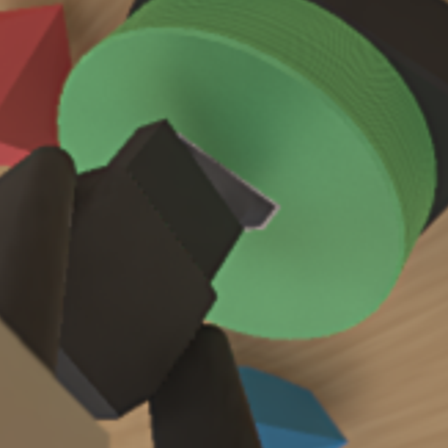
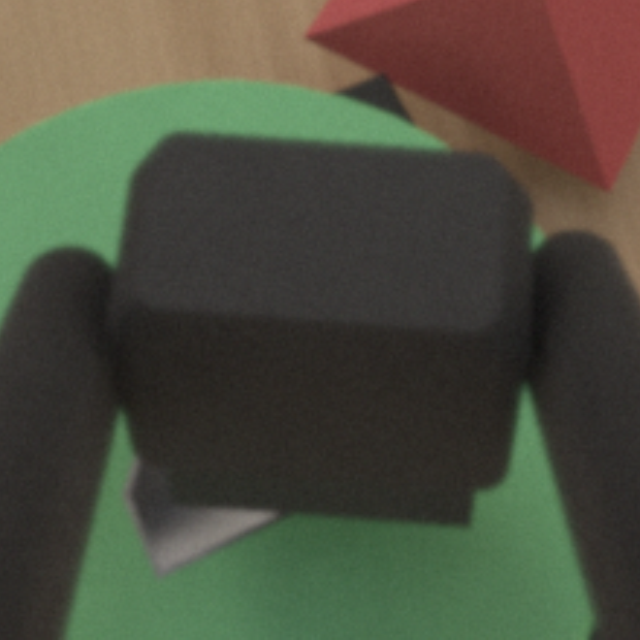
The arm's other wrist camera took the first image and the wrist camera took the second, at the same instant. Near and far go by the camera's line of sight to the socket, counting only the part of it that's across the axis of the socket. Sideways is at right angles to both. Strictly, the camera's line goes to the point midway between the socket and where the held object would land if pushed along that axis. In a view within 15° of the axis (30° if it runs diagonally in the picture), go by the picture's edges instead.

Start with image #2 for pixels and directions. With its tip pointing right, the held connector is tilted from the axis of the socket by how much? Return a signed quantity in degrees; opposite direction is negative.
3

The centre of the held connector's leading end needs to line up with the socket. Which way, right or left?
Left

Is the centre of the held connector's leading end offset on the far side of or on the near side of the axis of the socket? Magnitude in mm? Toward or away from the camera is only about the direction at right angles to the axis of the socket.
Near side, 2.6 mm

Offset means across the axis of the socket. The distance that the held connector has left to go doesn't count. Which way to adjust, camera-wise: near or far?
Far.

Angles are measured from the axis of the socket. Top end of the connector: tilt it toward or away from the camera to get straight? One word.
away

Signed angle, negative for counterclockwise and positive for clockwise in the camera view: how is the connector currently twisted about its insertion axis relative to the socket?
31°

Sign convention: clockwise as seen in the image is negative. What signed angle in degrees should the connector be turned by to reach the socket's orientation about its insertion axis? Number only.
31

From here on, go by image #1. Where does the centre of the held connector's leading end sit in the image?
[183, 181]

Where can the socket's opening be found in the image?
[207, 183]

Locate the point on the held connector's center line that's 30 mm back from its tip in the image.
[83, 312]

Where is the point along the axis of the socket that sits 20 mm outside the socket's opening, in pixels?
[143, 258]

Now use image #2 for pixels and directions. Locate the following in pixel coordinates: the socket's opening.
[267, 445]

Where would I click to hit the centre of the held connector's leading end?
[327, 450]

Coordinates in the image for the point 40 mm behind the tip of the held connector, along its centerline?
[323, 228]

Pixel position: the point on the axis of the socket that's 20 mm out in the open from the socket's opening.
[274, 341]

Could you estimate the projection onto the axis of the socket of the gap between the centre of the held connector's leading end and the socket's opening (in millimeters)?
6.7 mm

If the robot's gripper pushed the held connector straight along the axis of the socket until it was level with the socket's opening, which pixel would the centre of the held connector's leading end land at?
[323, 482]

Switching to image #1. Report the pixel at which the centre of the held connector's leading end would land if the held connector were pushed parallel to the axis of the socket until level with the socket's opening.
[203, 157]
